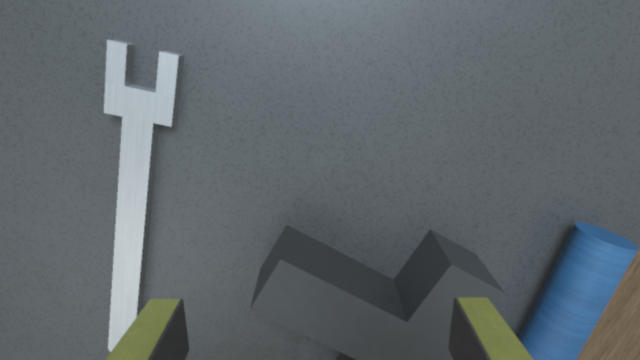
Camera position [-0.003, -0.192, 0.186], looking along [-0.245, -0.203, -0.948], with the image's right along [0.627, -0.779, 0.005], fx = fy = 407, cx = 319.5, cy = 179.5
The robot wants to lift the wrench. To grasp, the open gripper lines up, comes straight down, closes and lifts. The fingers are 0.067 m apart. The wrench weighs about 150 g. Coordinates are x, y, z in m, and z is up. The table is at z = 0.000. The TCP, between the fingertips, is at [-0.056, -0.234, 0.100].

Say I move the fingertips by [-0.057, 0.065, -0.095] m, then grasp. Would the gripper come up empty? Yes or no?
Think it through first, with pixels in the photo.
Open fingertips: [66, 201] and [207, 200]
Their height above the table: 0.004 m
Way in: clear.
The fingers overlap it by 0.004 m from their tips.
Width at the pads: 0.016 m
Once gripped, the pads press on it head-on.
Weight: about 150 g
Center of mass: [134, 203], 0.002 m horizontally from the middle of where it's gripped
The pads can hold that.
Answer: No

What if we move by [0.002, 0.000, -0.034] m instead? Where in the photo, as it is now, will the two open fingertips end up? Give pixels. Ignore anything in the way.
[221, 253] and [424, 252]

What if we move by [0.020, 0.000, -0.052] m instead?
[260, 194] and [444, 193]
